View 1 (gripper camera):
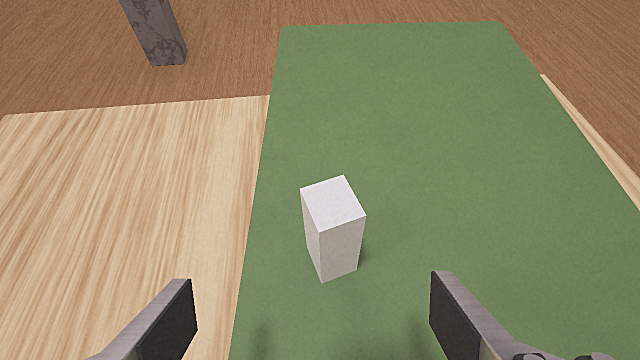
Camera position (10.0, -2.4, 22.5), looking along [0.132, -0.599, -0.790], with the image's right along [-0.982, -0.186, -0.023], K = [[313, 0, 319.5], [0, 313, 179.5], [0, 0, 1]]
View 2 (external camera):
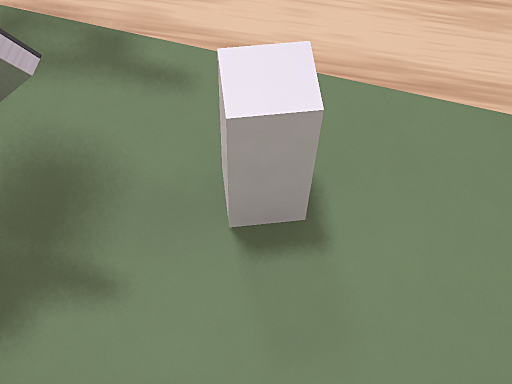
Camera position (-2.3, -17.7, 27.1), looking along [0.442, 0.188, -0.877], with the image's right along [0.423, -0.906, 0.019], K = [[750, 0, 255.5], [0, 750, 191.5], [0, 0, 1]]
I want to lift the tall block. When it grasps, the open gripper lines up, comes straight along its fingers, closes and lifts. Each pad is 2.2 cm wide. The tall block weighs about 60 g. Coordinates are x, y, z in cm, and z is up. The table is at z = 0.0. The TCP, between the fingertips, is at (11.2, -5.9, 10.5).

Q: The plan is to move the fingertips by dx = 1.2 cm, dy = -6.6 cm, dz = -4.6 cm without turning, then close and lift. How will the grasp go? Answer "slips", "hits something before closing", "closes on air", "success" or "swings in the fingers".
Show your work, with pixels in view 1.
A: Open fingertips: (247, 215) and (388, 210)
Their height above the table: 5.9 cm
Way in: clear.
The fingers overlap it by 3.0 cm from their tips.
Width at the pads: 3.4 cm
Once gripped, the pads press on it head-on.
Weight: about 60 g
Center of mass: (331, 234)
The pads can hold that.
Answer: success

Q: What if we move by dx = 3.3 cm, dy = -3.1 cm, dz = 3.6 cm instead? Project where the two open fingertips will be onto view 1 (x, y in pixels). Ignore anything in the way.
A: (111, 168) and (357, 160)

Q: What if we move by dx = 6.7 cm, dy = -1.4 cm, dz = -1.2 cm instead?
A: (80, 255) and (271, 249)

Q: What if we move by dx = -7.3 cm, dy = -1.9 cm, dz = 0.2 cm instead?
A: (395, 287) and (630, 280)

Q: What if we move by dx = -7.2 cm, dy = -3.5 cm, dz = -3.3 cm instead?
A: (382, 278) and (560, 273)

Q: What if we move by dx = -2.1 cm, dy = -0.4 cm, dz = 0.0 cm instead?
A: (252, 305) and (489, 298)

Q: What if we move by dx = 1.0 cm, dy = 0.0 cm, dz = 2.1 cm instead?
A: (143, 279) and (414, 270)

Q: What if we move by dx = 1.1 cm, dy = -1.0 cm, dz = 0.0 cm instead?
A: (180, 273) and (401, 266)

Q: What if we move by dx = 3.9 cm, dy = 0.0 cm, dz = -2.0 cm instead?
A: (128, 301) and (326, 295)
